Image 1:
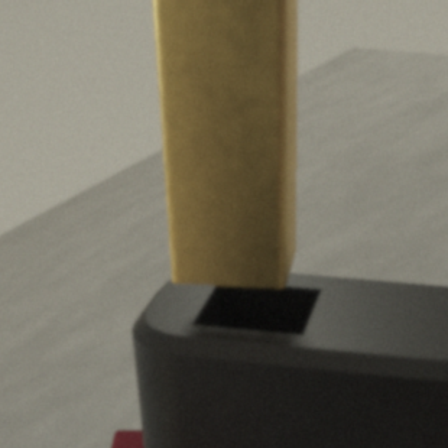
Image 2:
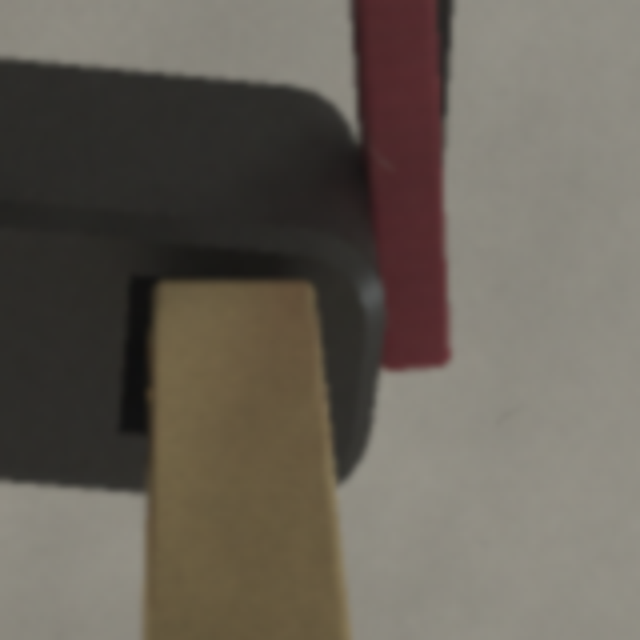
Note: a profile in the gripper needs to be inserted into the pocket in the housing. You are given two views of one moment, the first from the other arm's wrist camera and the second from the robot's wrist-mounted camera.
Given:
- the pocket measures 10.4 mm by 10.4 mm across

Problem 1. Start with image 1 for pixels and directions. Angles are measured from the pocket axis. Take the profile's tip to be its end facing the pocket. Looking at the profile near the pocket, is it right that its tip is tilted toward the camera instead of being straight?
Yes

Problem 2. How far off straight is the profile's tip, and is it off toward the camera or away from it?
2°, toward the camera

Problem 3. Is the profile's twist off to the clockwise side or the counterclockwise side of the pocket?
counterclockwise

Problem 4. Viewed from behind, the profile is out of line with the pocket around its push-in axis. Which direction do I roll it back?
Clockwise

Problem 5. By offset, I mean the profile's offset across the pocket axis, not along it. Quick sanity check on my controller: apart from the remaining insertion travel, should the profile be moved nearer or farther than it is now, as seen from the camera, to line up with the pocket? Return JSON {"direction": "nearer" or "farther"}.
{"direction": "farther"}

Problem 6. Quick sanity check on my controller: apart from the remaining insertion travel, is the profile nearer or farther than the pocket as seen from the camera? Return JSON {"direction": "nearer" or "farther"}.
{"direction": "nearer"}
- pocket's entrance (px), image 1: (258,306)
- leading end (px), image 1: (236,265)
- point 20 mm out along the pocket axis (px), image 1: (255,78)
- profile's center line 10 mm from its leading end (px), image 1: (232,149)
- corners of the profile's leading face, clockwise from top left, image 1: (191,244), (296,248), (285,288), (170,283)
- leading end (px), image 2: (233,361)
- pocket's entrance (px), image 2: (204,362)
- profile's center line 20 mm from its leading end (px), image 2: (238,495)
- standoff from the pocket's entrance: 4.7 mm
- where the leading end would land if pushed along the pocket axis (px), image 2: (232,336)
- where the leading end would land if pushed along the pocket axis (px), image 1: (237,313)
